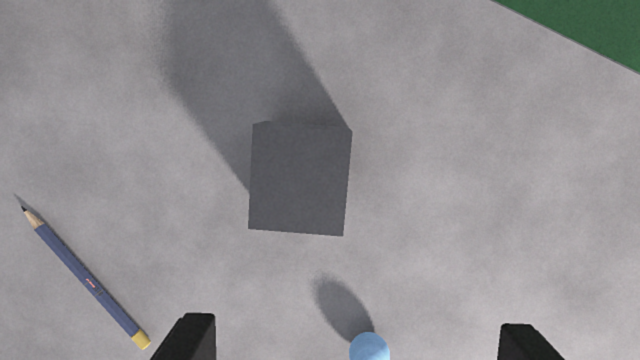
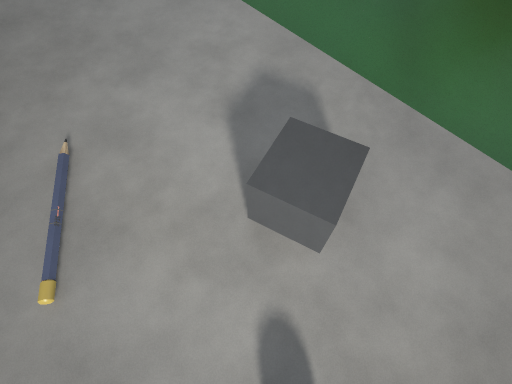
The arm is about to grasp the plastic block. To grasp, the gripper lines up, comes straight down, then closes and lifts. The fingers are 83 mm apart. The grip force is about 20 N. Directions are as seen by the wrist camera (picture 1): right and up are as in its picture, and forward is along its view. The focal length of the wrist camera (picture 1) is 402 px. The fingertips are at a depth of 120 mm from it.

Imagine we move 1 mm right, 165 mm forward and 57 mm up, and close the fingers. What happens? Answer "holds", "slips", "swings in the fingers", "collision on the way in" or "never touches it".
collision on the way in

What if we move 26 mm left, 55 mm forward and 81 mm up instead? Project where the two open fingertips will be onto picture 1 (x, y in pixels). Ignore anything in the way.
(188, 110) and (379, 115)

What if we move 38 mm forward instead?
(241, 309) and (453, 316)

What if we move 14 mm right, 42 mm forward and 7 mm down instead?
(279, 323) and (485, 330)

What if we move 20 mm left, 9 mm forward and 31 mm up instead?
(161, 242) and (419, 250)

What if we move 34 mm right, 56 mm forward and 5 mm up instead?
(326, 284) and (517, 290)

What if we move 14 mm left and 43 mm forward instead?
(209, 304) and (413, 311)
